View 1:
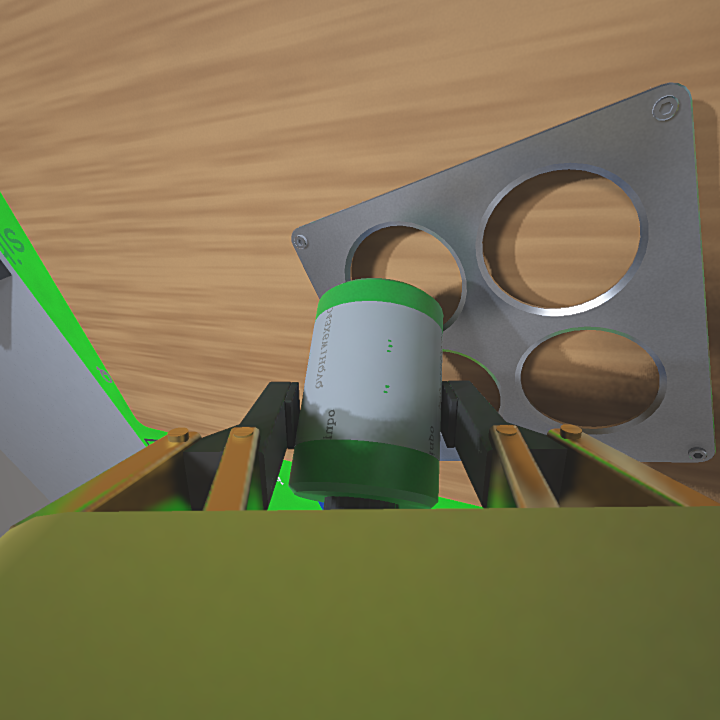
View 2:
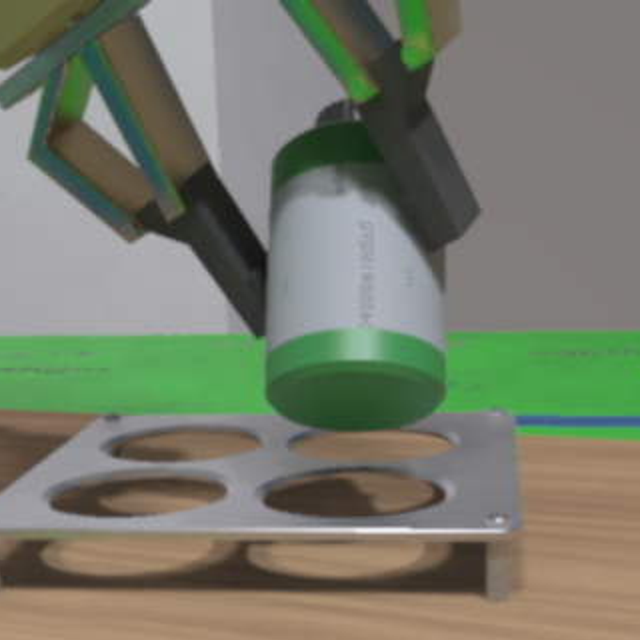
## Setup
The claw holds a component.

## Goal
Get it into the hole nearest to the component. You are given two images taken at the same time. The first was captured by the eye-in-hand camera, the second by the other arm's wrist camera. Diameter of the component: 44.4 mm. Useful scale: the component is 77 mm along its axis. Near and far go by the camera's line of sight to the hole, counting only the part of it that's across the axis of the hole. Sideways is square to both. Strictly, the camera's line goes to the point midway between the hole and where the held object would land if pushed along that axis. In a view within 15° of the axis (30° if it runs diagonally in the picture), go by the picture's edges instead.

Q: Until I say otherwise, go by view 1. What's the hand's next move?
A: Tilt the component's back end 27 deg left and 19 deg to the near side, pivoting on its leading end. Move the component 0.8 mm right. Then guide it straight in.

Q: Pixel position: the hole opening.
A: (402, 285)

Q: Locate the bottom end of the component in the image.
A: (380, 311)

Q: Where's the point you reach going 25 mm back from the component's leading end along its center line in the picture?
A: (374, 375)

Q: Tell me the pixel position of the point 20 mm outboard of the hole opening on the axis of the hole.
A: (384, 308)

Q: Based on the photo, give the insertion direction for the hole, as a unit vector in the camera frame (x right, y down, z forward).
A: [0.40, -0.56, 0.73]

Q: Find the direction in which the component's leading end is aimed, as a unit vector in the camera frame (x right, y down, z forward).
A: [0.10, -0.91, 0.40]

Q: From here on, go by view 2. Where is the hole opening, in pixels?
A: (353, 490)

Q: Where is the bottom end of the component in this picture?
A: (354, 403)

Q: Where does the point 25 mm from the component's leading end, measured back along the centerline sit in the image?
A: (355, 309)

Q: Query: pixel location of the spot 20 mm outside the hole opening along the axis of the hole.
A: (352, 411)

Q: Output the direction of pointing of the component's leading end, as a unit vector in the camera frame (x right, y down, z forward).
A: [-0.03, 0.97, -0.23]

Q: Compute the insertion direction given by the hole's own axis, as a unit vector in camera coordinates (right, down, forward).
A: [0.05, 0.94, 0.33]

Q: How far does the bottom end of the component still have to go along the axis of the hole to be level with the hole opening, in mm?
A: 22.1 mm

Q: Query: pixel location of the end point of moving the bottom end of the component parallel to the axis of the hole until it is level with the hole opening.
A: (356, 491)

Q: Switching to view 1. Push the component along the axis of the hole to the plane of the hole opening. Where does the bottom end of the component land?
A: (400, 284)

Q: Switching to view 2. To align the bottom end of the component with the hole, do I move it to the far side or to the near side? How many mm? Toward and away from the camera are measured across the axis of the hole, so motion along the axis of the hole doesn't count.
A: 0.5 mm to the far side
